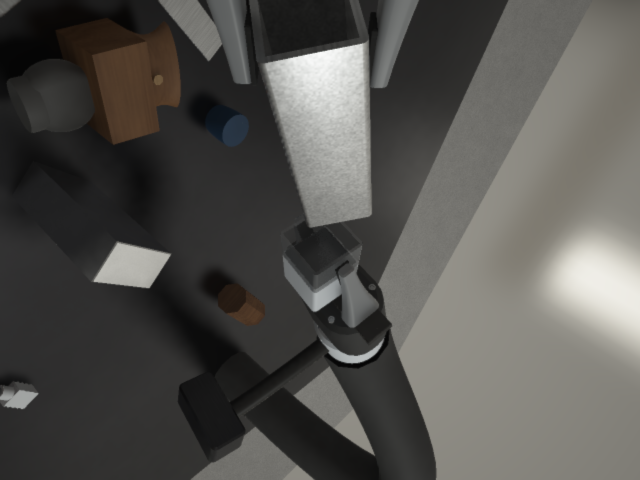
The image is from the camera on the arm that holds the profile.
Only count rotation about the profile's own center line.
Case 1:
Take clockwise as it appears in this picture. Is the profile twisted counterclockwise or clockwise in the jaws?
Counterclockwise
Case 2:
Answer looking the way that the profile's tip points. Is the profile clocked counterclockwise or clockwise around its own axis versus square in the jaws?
Counterclockwise
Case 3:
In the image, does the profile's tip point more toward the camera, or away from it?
Away
